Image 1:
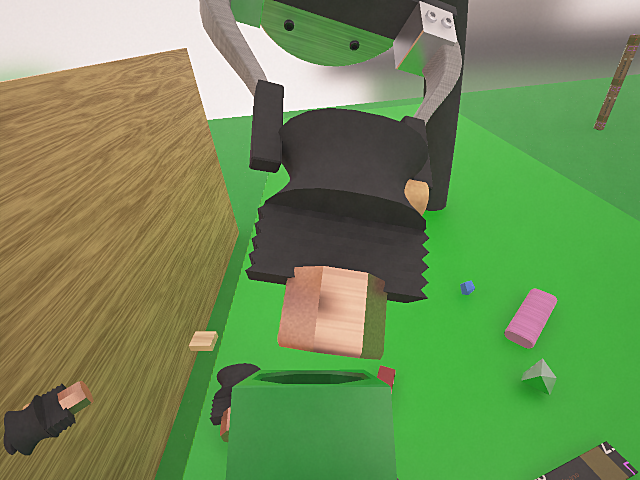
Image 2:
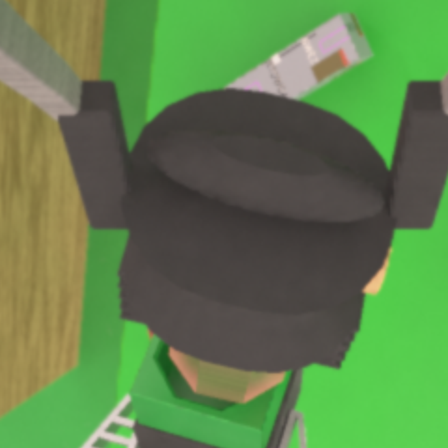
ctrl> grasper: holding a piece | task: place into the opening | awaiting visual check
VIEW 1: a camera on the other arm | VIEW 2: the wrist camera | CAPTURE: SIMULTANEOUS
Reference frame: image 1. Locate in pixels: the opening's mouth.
(311, 376)
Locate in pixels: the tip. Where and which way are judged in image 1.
(327, 352)
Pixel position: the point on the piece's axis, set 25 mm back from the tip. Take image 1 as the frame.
(336, 266)
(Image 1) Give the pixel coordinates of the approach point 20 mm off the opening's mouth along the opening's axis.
(311, 303)
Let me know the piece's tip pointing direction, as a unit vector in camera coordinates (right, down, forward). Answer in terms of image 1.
[-0.13, 0.95, -0.30]
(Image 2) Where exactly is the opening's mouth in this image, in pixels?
(216, 352)
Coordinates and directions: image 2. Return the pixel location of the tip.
(230, 349)
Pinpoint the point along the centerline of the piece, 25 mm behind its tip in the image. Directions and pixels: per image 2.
(240, 300)
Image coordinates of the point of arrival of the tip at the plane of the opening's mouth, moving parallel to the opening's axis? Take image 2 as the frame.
(231, 361)
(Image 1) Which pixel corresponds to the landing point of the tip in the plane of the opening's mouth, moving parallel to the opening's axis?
(327, 376)
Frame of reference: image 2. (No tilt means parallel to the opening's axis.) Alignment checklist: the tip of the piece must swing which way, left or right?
right
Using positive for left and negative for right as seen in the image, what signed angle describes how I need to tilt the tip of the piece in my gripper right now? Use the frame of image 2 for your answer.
-7°
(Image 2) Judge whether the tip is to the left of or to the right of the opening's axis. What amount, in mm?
3 mm right
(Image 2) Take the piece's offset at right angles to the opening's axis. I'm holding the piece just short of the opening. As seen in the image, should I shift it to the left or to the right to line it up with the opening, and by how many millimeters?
To the left, 3 mm
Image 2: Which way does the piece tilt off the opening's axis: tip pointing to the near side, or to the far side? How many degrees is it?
3° to the far side
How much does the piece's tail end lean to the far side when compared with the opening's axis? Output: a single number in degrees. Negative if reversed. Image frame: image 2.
-3
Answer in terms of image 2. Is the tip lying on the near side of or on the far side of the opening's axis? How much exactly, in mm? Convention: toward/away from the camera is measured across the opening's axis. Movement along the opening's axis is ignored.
3 mm to the near side
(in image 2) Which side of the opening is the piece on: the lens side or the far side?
the lens side
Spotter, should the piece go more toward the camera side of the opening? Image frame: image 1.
No
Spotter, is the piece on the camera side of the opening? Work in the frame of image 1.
Yes
